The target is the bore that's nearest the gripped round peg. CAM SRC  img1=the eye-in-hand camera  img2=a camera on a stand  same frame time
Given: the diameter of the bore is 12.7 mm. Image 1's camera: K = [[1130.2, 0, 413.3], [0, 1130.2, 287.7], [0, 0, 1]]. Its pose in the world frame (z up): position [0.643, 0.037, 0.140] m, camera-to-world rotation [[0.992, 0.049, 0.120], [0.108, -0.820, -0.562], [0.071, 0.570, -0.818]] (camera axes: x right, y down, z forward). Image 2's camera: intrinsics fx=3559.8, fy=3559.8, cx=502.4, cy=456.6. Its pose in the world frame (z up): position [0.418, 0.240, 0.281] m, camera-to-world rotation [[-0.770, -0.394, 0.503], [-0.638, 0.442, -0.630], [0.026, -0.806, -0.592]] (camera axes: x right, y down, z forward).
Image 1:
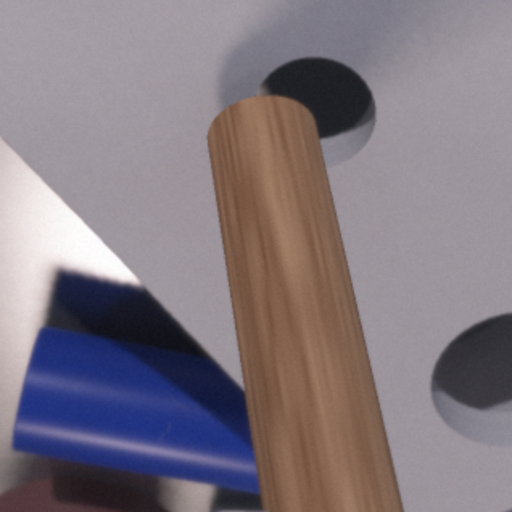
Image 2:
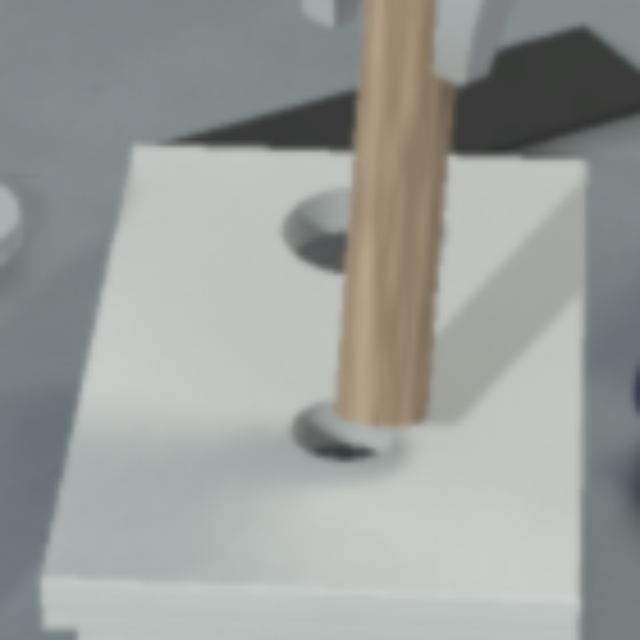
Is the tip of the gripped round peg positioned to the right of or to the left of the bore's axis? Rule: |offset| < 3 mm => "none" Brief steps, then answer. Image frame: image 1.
Tip at [262, 135], bore at [314, 114]
Gap along the axis ≈ 4.2 mm
Pushed straight in, it lands at [264, 116]
Its miss has a component of 50.7 px to the left
Scale that way ≈ 9.76 px/mm
Offset = 50.7 / 9.76 = 5.2 mm
Answer: left
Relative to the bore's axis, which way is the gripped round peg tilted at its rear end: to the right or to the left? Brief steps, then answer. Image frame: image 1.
Tip at [262, 135]
30 mm back along its center line: [310, 390]
If it were straight, that would be at [247, 311]
The difference has a component of 66.3 px to the right
At about 12.33 px/mm, that's 66.3 / 12.33 = 5.4 mm
Its rear end leans asin(5.4 / 30) = 10° that way, so its tip points to the left
Answer: right
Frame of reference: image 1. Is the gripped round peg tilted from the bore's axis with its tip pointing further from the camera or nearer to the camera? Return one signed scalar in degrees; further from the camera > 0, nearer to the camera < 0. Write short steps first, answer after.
If it were straight, the gripped round peg would be seen about 27° from end-on
It's seen about 47° from end-on
Its rear end leans 47 - 27 = 20° further from the camera, so its tip points nearer to the camera
Answer: -20
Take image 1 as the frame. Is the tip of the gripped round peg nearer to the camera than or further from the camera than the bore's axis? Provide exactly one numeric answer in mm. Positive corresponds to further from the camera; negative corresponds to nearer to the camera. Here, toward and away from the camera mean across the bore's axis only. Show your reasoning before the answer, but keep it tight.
Image 1: tip at [262, 135], bore at [314, 114]
Image 2: tip at [380, 415], bore at [344, 429]
Let g be the gap along the axis, d the offset away from image 1's camera, and s the offset to the right in image 1
s ≈ -5.2 mm
In image 1 it looks 2.1 mm out along the axis: 0.44 g + 0.9 d + 0.04 s = 2.1
In image 2 it looks 1.7 mm out along the axis: 0.81 g + 0.44 d + 0.39 s = 1.7
Solving: g = 4.4 mm, d = 0.4 mm
Answer: 0.4
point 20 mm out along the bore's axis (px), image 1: [314, 214]
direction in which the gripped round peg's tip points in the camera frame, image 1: [-0.21, -0.80, 0.56]
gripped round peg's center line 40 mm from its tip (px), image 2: [407, 77]
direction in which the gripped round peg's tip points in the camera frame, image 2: [-0.09, 0.96, 0.26]
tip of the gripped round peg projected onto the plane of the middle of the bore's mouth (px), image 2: [380, 444]
